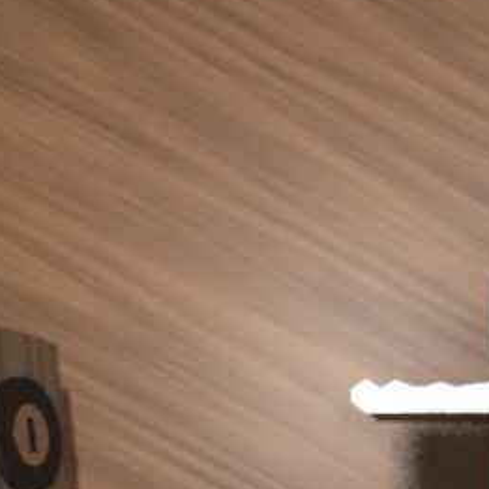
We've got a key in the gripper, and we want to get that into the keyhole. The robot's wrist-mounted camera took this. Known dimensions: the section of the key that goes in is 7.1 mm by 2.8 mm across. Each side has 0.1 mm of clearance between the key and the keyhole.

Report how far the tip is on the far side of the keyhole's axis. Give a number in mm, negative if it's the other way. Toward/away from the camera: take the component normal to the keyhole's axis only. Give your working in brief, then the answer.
Tip at (353, 395), keyhole at (31, 435)
Gap along the axis ≈ 67.7 mm
Pushed straight in, it lands at (31, 431)
Its miss has a component of 0.1 px to the near side
Scale that way ≈ 2.54 px/mm
Offset = 0.1 / 2.54 = 0.0 mm
Answer: 0.0

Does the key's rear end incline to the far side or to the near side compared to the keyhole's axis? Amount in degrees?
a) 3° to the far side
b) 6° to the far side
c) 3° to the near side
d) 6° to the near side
d

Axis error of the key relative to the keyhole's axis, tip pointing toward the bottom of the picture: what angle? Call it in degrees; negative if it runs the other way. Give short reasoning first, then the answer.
Tip at (353, 395)
20 mm back along its center line: (448, 395)
If it were straight, that would be at (448, 385)
The difference has a component of 10.0 px toward the bottom of the picture
At about 4.82 px/mm, that's 10.0 / 4.82 = 2.1 mm
Its rear end leans asin(2.1 / 20) = 6° that way, so its tip points toward the top of the picture
Answer: -6

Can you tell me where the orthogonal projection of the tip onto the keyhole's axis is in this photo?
(353, 399)
